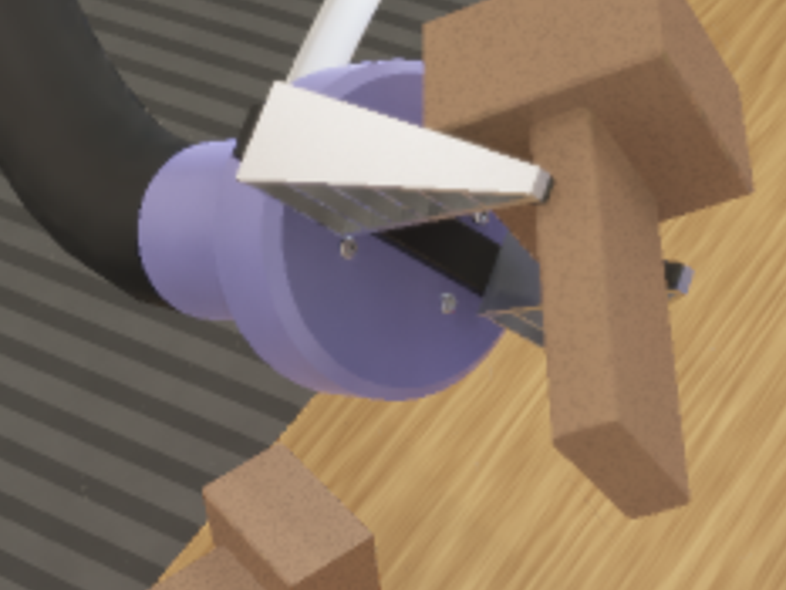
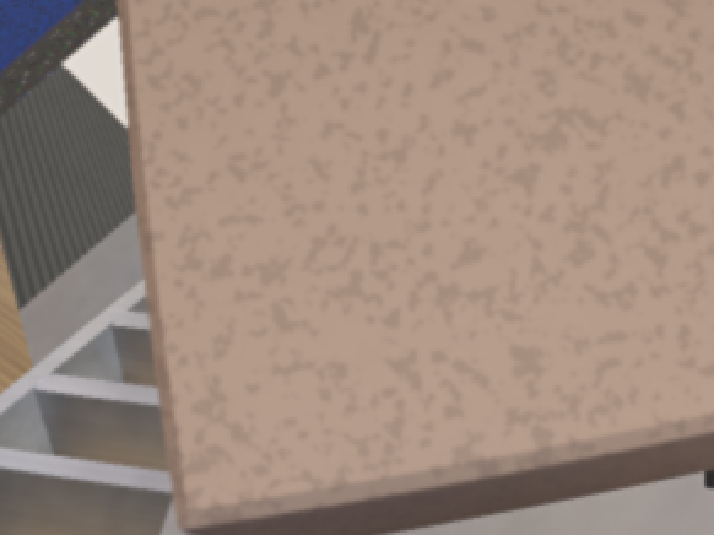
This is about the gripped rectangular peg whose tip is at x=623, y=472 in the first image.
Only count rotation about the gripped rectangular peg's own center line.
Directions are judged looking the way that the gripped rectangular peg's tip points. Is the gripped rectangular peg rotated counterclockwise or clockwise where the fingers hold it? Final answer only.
counterclockwise

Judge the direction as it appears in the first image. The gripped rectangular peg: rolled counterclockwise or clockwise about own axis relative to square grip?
clockwise

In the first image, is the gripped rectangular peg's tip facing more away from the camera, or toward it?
toward

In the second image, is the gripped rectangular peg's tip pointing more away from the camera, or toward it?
away
